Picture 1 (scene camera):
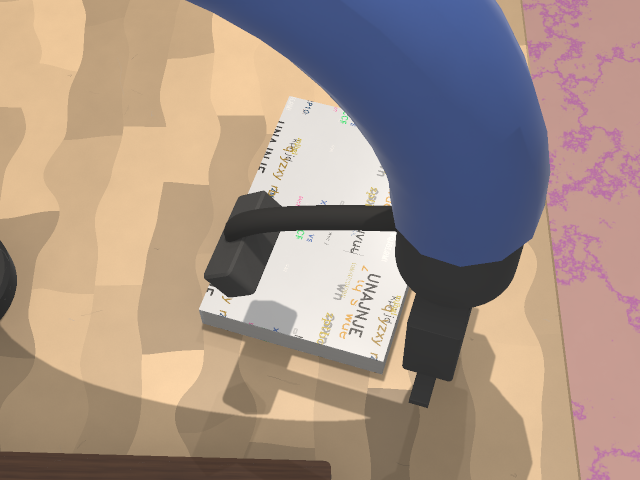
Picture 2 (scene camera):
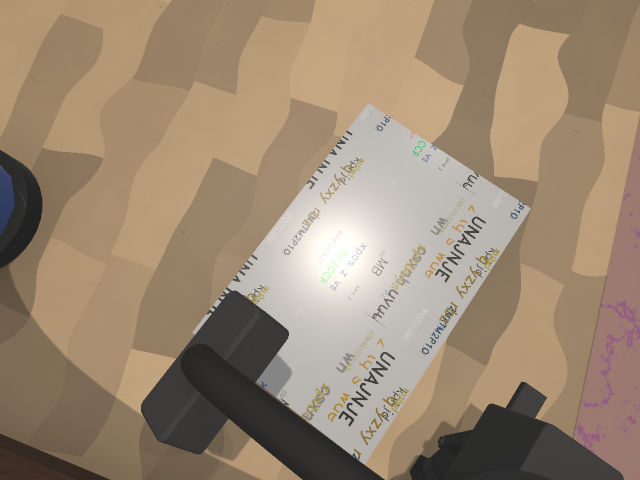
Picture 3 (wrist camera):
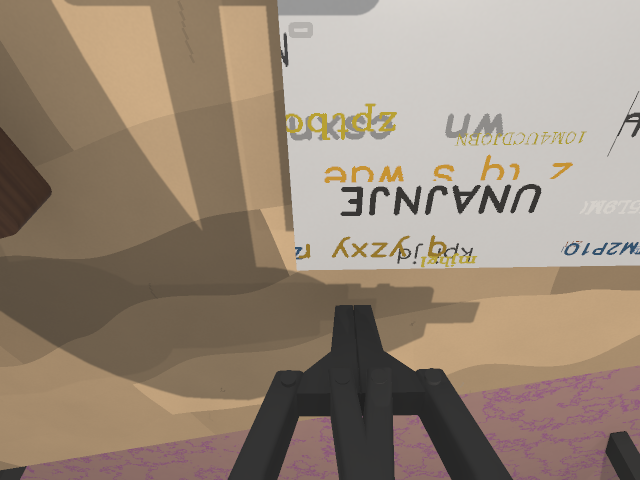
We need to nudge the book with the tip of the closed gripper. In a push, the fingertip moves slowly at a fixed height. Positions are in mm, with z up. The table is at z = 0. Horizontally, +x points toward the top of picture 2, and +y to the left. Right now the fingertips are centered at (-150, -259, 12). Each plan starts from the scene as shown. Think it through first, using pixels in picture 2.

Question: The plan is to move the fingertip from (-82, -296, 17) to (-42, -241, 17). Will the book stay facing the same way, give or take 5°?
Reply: Center of mass: (364, 271)
Path: (481, 351) to (389, 286)
The line of the push goes through the center of mass.
That leaves almost no lever to turn it.
Answer: Yes.

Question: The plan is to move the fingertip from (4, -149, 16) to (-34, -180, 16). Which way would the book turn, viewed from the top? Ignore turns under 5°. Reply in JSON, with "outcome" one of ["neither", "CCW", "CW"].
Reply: Center of mass: (364, 271)
Path: (247, 217) to (293, 274)
Looking along the push, its line passes 38 mm right of the center of mass.
Pushing on the right turns it counterclockwise.
Answer: {"outcome": "CCW"}

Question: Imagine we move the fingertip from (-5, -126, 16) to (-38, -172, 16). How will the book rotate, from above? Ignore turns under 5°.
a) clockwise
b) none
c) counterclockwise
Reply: Center of mass: (364, 271)
Path: (211, 230) to (280, 280)
Looking along the push, its line passes 37 mm right of the center of mass.
Pushing on the right turns it counterclockwise.
Answer: c

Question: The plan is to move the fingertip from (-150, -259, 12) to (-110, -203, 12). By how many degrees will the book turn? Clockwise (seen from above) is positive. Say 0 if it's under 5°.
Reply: Center of mass: (364, 271)
Path: (423, 469) to (330, 398)
Looking along the push, its line passes 78 mm left of the center of mass.
Pushing on the left turns it clockwise.
Answer: 17

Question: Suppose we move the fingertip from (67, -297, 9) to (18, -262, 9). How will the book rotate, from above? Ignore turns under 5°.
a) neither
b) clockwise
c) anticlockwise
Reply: Center of mass: (364, 271)
Path: (463, 133) to (415, 200)
The line of the push goes through the center of mass.
That leaves almost no lever to turn it.
Answer: a
